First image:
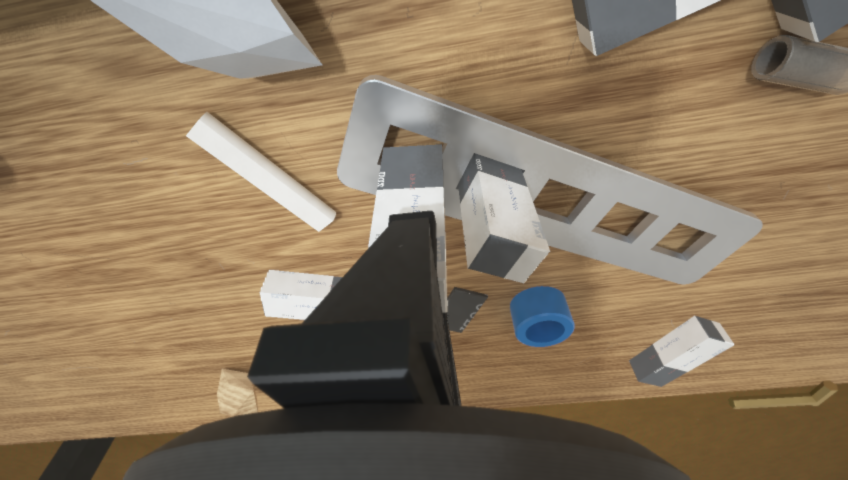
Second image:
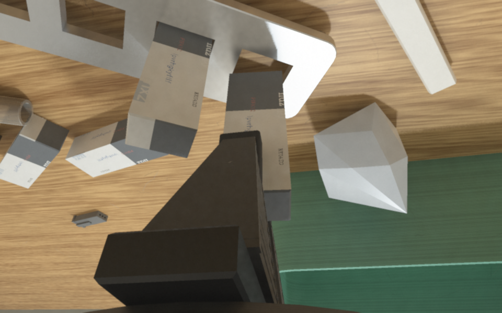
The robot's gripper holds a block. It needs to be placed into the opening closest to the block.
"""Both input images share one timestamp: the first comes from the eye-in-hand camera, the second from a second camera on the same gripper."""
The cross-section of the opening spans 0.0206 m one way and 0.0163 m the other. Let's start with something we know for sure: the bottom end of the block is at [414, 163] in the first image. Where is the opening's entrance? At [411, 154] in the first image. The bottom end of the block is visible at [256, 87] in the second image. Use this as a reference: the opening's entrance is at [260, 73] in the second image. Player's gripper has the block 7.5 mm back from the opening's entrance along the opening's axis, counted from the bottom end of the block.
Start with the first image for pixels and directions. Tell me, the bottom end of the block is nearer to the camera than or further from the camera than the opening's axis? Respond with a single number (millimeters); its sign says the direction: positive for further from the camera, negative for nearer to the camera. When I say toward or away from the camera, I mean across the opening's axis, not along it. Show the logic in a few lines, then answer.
The first image: leading end at [414, 163], opening at [411, 154]
The second image: leading end at [256, 87], opening at [260, 73]
Let g be the gap along the axis, d the offset away from the first image's camera, and s the offset to the right in the first image
s ≈ 1.3 mm
In the first image it looks 3.0 mm out along the axis: 0.5 g + 0.87 d - 0.01 s = 3.0
In the second image it looks 5.3 mm out along the axis: 0.64 g - 0.77 d - 0.05 s = 5.3
Solving: g = 7.4 mm, d = -0.8 mm
So: -0.8

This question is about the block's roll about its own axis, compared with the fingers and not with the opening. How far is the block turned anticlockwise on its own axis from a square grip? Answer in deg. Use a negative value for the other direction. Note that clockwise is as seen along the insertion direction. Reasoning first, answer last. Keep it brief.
Across its leading end, its midline runs from [388, 165] to [441, 162]
Square in the fingers, that would run from [388, 166] to [441, 160]
So it's rolled about 4° clockwise
So: -4

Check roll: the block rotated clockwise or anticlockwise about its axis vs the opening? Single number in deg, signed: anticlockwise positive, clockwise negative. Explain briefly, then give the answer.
Across its leading end, its midline runs from [388, 165] to [441, 162]
Matched to the opening, that would run from [389, 155] to [439, 171]
So it's rolled about 25° anticlockwise
So: 25

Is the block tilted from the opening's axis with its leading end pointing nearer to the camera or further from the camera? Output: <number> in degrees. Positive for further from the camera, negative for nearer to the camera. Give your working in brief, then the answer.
If it were straight, the block would be seen about 31° from end-on
It's seen about 37° from end-on
Its rear end leans 37 - 31 = 6° further from the camera, so its leading end points nearer to the camera
So: -6

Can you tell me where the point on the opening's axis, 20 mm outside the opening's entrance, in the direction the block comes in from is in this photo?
[409, 186]

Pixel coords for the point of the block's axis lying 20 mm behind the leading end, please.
[412, 203]

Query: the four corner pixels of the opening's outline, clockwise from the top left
[390, 124], [447, 143], [430, 181], [377, 164]

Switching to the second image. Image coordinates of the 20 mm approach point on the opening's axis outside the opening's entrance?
[259, 110]

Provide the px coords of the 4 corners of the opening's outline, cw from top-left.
[242, 48], [293, 65], [276, 95], [229, 81]

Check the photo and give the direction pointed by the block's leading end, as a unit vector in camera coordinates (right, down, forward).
[0.02, -0.74, 0.67]

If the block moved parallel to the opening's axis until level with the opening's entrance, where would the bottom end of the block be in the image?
[257, 74]

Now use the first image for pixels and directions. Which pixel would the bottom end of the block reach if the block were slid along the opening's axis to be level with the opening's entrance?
[415, 152]

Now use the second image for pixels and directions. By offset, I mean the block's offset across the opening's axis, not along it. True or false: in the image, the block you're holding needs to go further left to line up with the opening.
False
